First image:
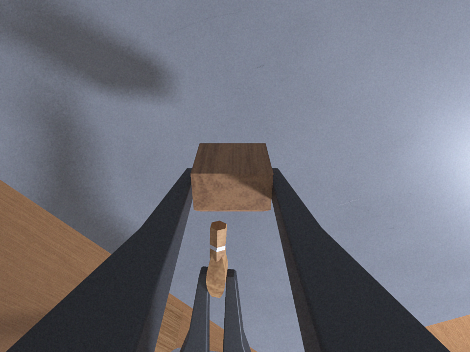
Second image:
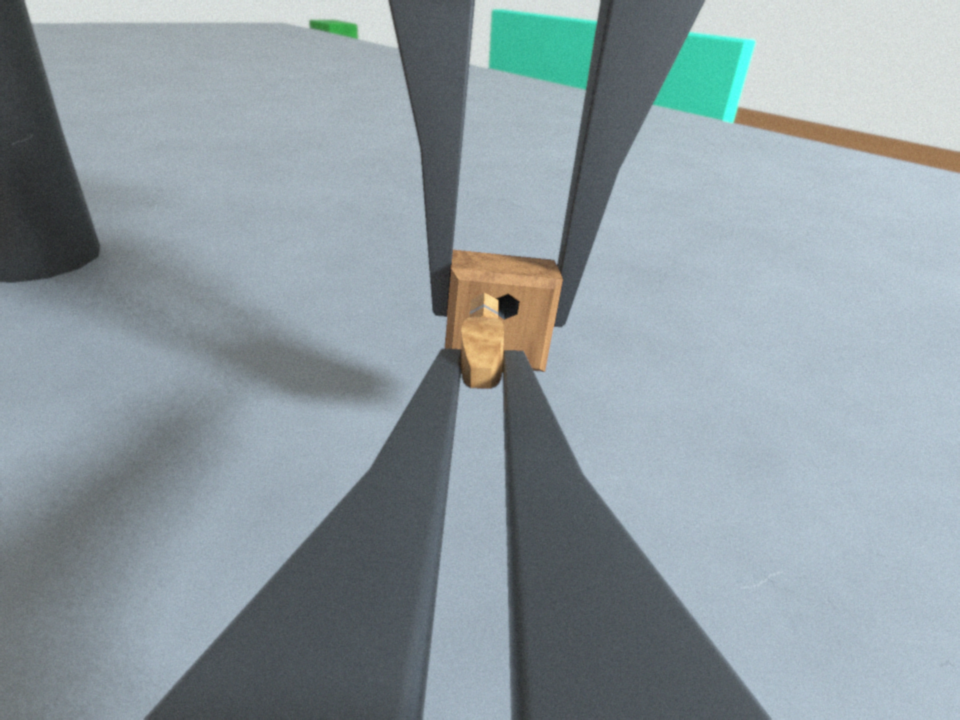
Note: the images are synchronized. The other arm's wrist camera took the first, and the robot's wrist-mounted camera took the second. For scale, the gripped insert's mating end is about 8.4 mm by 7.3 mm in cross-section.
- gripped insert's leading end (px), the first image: (218, 225)
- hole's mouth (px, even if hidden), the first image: (234, 202)
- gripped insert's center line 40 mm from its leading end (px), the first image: (216, 288)
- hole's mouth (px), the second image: (506, 306)
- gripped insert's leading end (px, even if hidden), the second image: (484, 306)
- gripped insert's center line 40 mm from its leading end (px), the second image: (481, 369)
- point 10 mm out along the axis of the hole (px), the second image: (508, 320)
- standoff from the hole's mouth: 10.4 mm
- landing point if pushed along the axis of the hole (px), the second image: (483, 292)
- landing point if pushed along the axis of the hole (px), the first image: (217, 207)
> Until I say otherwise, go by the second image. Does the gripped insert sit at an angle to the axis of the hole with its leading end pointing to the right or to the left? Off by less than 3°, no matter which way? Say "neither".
neither
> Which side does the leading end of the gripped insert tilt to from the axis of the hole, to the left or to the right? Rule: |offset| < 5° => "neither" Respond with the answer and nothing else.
neither
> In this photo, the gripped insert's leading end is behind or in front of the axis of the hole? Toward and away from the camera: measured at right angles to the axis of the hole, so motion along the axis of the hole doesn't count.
in front
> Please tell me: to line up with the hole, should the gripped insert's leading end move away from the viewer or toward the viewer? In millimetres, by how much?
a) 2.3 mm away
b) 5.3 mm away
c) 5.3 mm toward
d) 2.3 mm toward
b
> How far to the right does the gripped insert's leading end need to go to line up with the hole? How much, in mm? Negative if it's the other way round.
6.3
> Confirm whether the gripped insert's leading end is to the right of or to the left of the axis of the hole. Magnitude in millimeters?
left, 6.3 mm
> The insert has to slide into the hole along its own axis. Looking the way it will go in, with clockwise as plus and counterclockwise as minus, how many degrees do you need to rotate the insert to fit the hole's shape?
+5°
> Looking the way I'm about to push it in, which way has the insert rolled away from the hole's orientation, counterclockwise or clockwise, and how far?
Counterclockwise, 5°.
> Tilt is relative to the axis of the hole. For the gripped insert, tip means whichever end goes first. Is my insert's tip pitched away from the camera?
Yes.
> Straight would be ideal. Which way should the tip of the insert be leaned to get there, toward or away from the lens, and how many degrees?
Toward the lens, 4°
